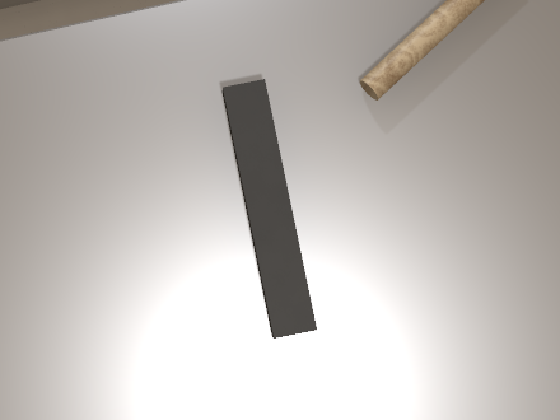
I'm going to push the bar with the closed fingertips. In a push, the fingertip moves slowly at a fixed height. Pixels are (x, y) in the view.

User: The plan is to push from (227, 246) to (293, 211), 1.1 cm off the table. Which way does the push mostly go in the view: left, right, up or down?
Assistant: right

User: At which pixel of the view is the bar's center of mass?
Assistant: (268, 208)

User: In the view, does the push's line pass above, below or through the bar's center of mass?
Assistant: Below it

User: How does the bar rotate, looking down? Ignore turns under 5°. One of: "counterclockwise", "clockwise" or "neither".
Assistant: counterclockwise
